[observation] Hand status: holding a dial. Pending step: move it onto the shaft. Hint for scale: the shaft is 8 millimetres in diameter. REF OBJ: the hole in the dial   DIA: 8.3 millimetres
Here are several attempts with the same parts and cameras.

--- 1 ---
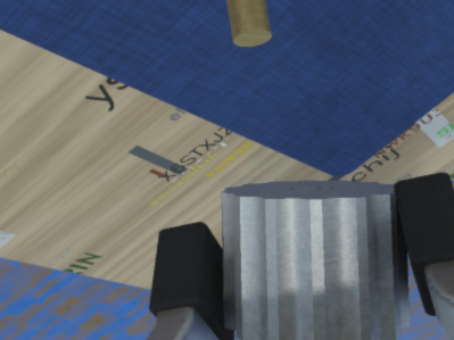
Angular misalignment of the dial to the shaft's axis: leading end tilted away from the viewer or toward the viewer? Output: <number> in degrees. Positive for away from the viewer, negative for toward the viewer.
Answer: -15.3

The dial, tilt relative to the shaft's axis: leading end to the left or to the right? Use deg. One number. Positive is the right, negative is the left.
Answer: 8.9

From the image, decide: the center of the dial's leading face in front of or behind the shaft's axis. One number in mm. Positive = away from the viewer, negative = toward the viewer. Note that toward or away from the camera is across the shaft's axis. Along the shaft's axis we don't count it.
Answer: 1.0

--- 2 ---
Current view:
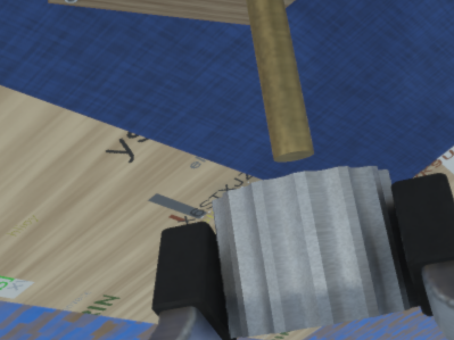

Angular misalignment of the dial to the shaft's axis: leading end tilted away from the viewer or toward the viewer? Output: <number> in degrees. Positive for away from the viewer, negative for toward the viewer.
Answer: 0.0

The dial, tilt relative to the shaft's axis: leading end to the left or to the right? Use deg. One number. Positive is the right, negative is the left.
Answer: 0.0

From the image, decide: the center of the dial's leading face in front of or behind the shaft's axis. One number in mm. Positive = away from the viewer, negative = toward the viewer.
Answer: 0.0

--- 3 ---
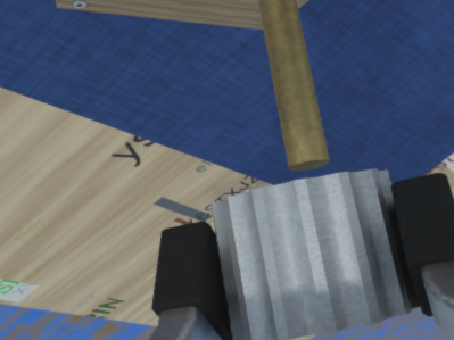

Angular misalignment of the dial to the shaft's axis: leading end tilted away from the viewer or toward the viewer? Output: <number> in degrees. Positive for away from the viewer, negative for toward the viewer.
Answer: -3.9

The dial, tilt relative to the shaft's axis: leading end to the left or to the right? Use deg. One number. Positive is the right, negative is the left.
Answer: -0.8

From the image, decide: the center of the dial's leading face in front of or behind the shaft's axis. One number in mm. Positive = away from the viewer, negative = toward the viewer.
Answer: -0.5

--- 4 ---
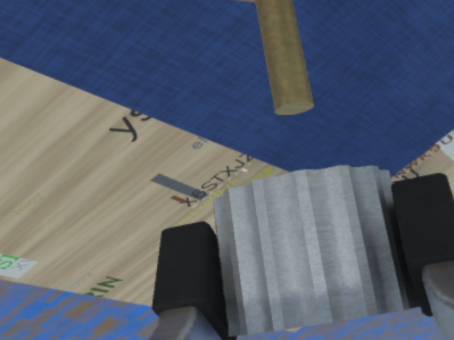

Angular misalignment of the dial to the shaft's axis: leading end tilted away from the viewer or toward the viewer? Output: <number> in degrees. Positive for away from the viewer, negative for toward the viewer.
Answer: 1.0

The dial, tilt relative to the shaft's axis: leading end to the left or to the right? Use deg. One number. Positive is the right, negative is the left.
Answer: 0.7

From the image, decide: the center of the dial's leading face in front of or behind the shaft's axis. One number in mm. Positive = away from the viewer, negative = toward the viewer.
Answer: -1.6

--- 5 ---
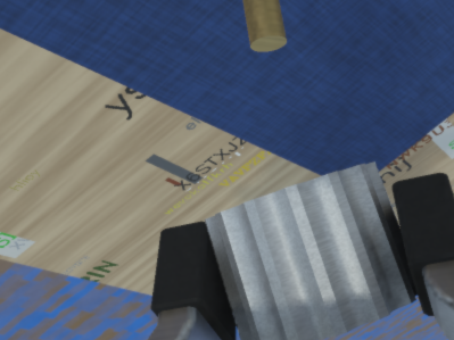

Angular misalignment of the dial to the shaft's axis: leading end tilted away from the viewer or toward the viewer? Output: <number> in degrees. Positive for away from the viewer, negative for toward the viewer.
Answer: -7.9

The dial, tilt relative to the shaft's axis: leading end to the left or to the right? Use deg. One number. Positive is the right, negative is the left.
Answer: -9.0

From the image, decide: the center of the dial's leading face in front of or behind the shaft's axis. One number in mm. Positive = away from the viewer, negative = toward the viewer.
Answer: -4.7

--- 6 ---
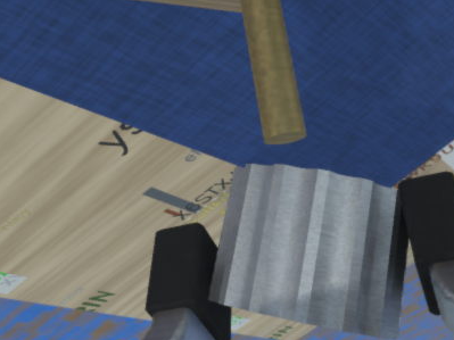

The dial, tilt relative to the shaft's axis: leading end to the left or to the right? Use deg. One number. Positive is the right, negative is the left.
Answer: 20.1

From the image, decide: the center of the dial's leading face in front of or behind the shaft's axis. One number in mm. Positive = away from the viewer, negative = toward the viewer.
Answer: 5.8

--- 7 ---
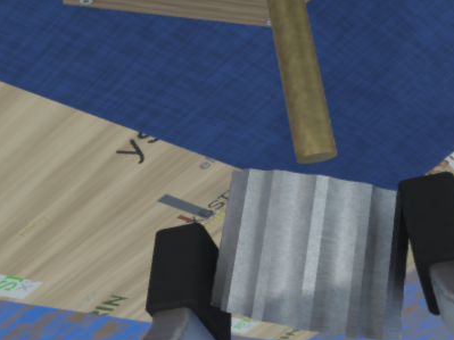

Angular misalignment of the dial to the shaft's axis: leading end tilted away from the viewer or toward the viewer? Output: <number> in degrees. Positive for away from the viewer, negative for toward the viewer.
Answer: -2.4

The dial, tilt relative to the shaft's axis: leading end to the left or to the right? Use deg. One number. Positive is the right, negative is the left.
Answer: 18.8

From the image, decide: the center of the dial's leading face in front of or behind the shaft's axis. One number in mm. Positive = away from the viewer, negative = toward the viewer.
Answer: -1.5

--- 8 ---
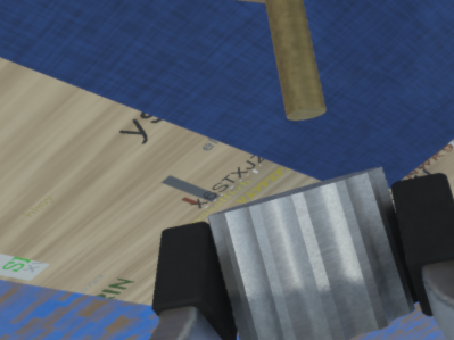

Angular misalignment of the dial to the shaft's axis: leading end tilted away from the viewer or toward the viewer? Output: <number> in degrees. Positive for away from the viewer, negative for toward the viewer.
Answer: -10.9

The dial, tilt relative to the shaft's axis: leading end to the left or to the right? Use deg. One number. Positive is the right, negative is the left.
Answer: -5.4

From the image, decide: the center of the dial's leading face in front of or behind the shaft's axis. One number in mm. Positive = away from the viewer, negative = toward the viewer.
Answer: -1.1
